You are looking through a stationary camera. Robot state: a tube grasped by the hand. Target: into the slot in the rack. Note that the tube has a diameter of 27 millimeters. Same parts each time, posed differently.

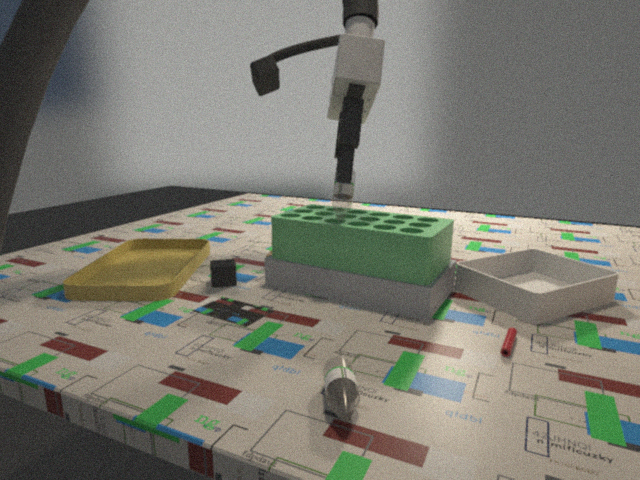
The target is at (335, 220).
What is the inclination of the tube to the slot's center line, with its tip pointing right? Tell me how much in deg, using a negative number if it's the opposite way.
-5

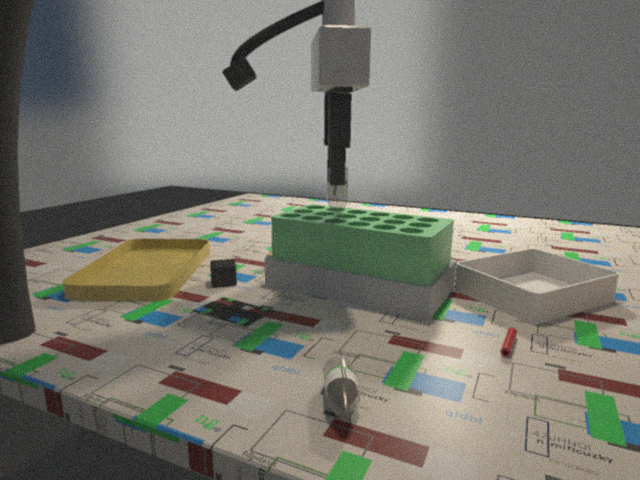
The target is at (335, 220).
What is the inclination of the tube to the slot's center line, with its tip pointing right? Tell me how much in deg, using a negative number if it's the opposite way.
0

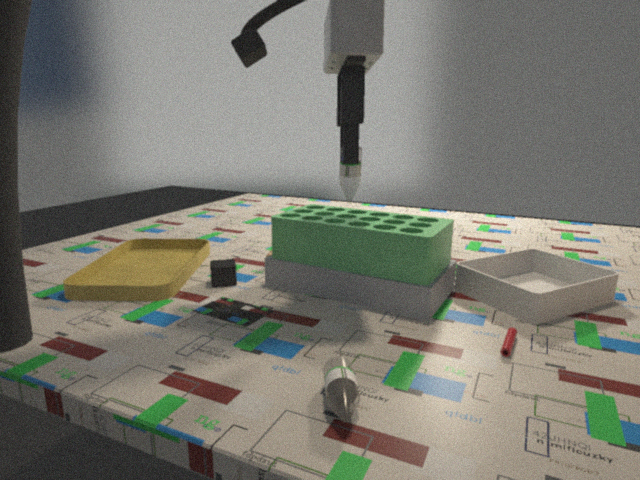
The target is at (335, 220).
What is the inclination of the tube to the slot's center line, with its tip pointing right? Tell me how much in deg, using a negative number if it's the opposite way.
0

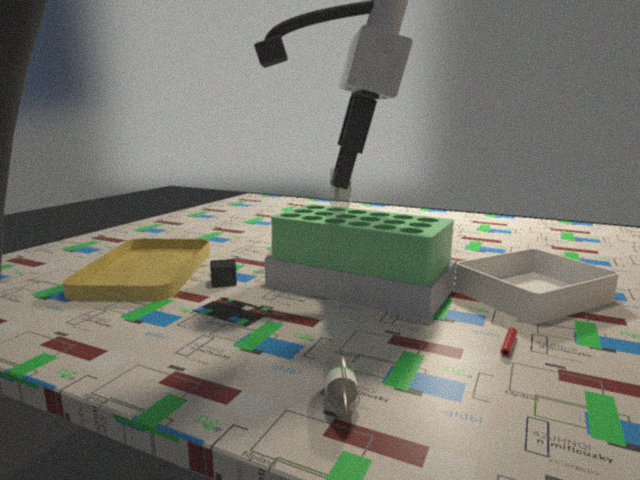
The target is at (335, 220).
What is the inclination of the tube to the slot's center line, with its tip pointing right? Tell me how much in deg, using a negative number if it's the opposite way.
-1

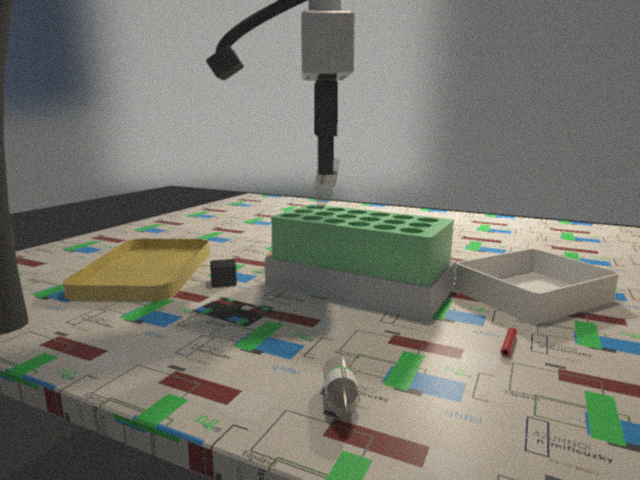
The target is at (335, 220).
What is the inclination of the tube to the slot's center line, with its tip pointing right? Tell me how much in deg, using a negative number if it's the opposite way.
-10

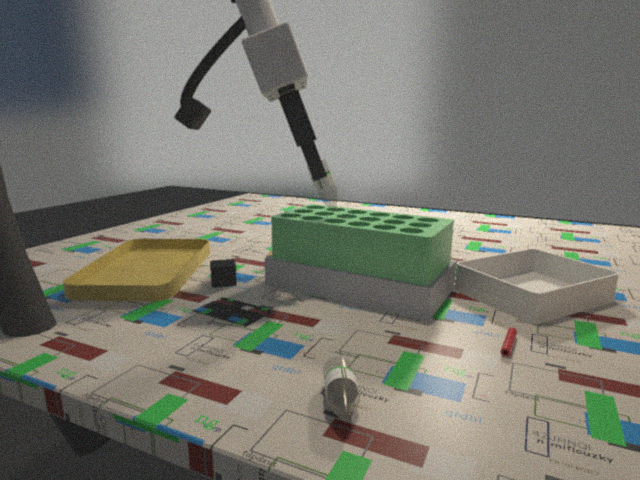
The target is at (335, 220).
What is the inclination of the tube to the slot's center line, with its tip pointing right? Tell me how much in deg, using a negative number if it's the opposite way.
+21

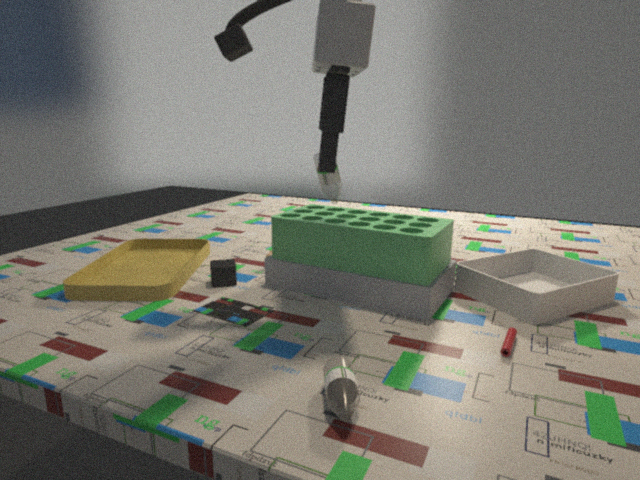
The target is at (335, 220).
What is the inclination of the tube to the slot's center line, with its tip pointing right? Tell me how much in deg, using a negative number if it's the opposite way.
+12

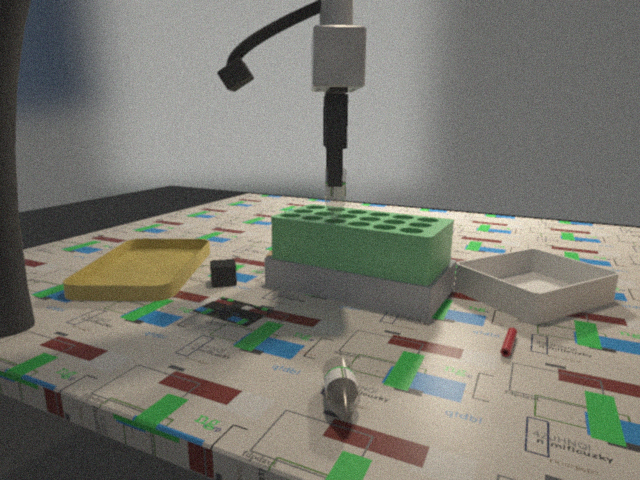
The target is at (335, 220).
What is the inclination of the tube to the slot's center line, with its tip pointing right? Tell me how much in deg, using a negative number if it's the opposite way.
0
